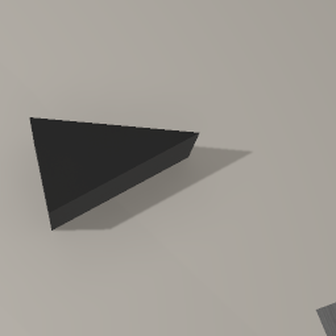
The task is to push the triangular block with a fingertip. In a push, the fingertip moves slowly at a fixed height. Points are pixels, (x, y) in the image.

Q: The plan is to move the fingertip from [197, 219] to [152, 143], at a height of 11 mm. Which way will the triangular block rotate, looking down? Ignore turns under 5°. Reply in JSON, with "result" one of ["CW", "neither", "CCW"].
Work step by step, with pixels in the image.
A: In the image, it goes mostly up.
The center of mass is at [92, 165]. Projected to the push's height, it's at [91, 170].
The push's line passes right of the center of mass.
Pushing up, right of the center of mass, turns it counterclockwise.
Answer: {"result": "CCW"}
